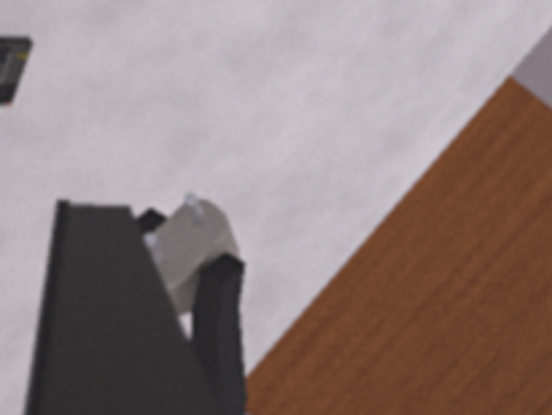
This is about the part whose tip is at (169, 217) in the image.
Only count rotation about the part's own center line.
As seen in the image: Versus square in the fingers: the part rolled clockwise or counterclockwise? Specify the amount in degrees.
Clockwise, 10°

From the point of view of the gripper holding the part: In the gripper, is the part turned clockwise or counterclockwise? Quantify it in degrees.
Counterclockwise, 10°
